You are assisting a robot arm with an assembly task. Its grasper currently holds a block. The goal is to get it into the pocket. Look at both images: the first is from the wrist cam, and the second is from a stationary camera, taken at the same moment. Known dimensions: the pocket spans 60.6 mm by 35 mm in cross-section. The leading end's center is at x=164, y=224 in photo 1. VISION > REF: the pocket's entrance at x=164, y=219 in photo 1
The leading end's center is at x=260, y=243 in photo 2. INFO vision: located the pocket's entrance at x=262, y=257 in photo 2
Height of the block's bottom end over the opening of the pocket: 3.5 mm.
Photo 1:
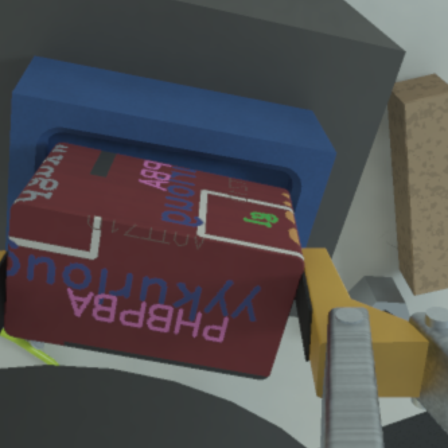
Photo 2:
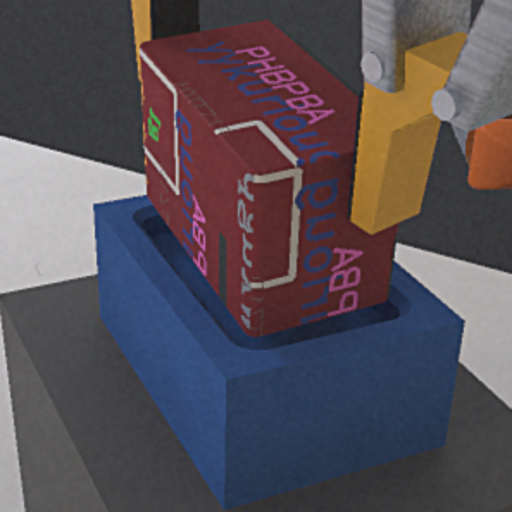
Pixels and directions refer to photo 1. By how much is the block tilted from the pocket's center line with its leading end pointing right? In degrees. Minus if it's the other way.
5.0
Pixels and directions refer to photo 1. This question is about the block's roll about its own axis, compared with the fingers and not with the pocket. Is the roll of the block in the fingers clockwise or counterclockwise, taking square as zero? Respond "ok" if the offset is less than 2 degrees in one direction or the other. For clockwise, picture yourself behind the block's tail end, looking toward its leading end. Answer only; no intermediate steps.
clockwise
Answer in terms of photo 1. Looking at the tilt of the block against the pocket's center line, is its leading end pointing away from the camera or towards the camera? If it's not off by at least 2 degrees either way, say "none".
away
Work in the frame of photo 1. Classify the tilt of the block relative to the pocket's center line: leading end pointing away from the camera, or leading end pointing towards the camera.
away
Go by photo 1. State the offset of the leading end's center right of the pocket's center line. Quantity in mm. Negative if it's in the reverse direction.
0
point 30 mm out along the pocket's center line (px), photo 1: x=165, y=286
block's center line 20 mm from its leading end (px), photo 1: x=157, y=262
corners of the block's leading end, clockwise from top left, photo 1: x=54, y=140, x=291, y=189, x=260, y=297, x=44, y=256
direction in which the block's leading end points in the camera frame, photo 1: [-0.01, -0.50, 0.86]
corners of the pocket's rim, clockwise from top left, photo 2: x=135, y=212, x=273, y=186, x=409, y=309, x=247, y=348
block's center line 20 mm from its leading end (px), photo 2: x=262, y=159
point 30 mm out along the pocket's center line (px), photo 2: x=266, y=122
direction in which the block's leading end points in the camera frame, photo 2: [0.00, 0.77, 0.64]
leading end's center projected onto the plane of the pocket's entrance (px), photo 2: x=259, y=257
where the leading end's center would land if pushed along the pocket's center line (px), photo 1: x=164, y=217
